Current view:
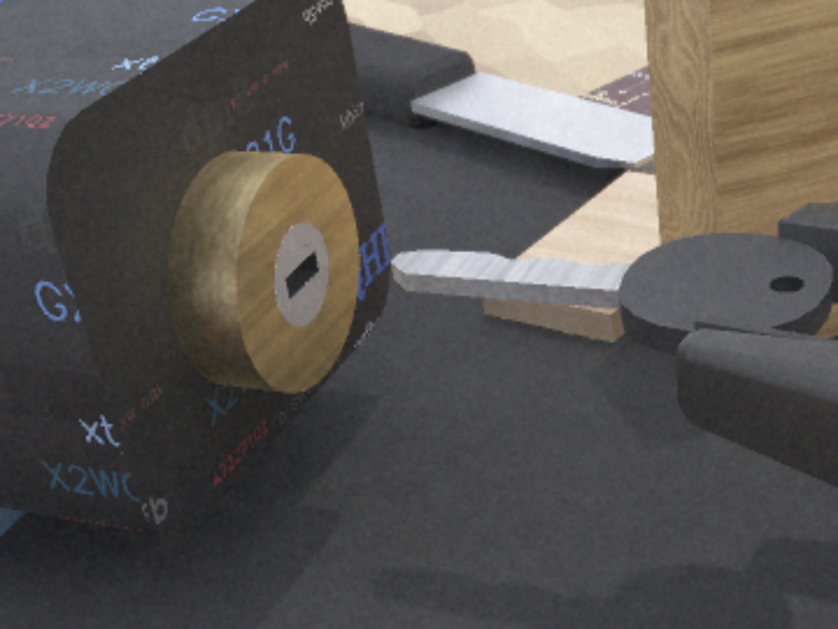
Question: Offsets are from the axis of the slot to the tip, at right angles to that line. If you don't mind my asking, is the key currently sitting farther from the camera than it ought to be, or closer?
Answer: farther

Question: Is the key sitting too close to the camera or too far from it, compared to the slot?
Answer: Too far

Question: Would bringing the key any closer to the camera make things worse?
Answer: No

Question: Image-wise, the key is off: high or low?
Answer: High
